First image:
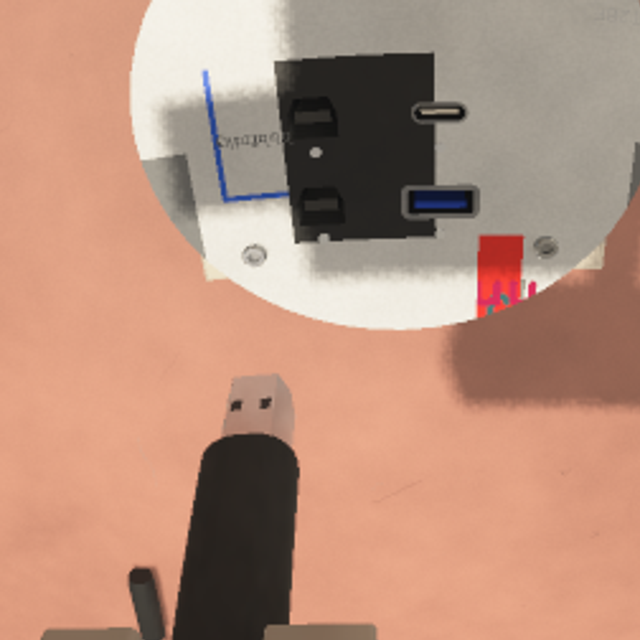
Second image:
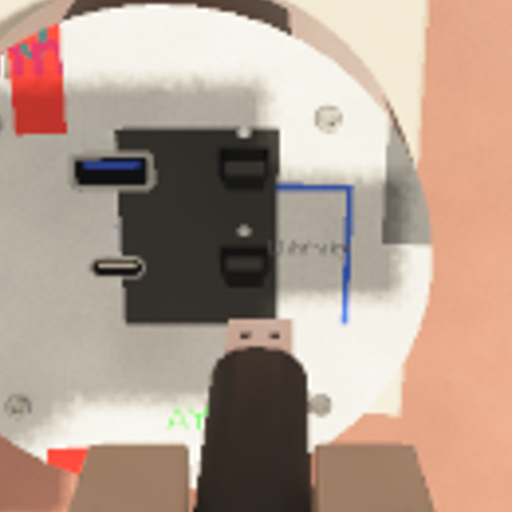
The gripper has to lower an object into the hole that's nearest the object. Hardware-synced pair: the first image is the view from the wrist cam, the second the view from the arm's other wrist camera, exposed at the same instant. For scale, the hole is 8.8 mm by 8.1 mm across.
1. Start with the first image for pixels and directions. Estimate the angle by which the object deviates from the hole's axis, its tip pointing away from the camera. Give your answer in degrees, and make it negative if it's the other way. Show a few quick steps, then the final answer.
Tip at (260, 395)
30 mm back along its center line: (235, 591)
If it were straight, that would be at (223, 577)
The difference has a component of 11.9 px away from the camera
At about 6.13 px/mm, that's 11.9 / 6.13 = 1.9 mm
Its tail end leans asin(1.9 / 30) = 4° that way, so its tip points towards the camera
=> -4
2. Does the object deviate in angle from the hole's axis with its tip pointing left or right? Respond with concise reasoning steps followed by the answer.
Tip at (260, 395)
30 mm back along its center line: (235, 591)
If it were straight, that would be at (223, 577)
The difference has a component of 14.4 px right
At about 9.8 px/mm, that's 14.4 / 9.8 = 1.5 mm
Its tail end leans asin(1.5 / 30) = 3° that way, so its tip points left
=> left
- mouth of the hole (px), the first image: (320, 206)
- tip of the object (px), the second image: (261, 344)
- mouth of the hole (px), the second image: (244, 169)
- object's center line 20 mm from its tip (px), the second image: (257, 417)
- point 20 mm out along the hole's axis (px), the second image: (243, 213)
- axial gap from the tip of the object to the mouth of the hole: 62.3 mm
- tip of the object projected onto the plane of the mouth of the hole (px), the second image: (258, 173)
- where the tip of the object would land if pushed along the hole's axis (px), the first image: (307, 204)
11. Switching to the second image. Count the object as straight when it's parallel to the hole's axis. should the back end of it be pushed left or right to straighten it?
right
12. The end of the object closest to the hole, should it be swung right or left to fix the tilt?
It should be swung left.
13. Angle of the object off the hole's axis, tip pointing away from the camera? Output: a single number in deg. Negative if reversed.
4
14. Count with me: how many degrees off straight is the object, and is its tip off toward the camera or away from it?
4 degrees, away from the camera.
